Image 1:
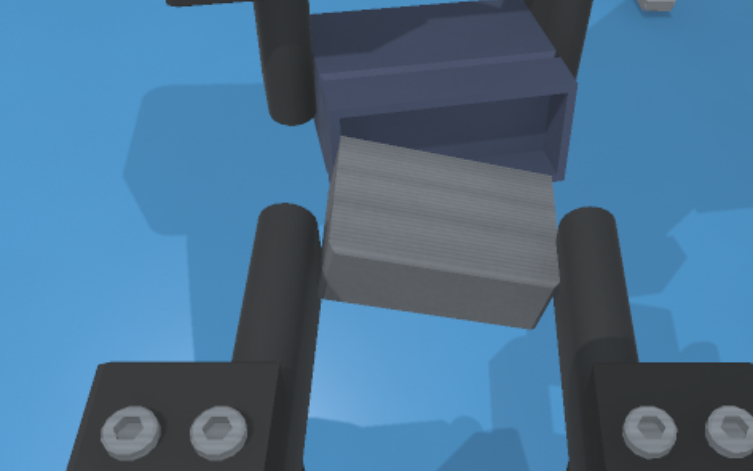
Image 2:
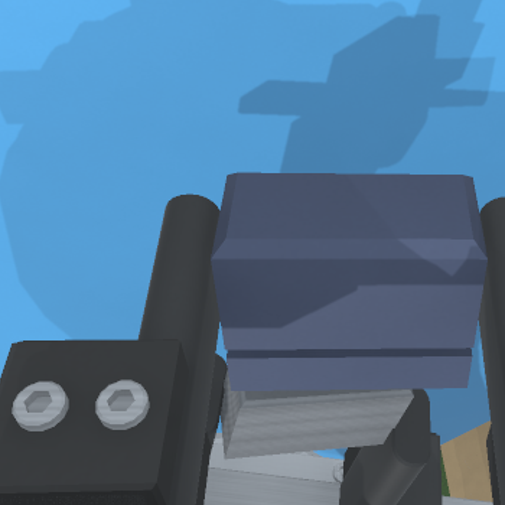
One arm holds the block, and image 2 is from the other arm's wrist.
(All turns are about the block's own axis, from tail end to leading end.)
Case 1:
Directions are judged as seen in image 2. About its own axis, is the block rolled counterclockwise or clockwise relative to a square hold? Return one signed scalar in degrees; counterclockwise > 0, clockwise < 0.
14
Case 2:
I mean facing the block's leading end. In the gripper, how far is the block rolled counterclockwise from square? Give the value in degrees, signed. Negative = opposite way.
14
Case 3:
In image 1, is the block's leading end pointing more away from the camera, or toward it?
Away
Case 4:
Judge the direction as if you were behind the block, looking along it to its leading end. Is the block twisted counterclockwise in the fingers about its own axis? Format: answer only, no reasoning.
No
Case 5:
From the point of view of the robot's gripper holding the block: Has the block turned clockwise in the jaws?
Yes
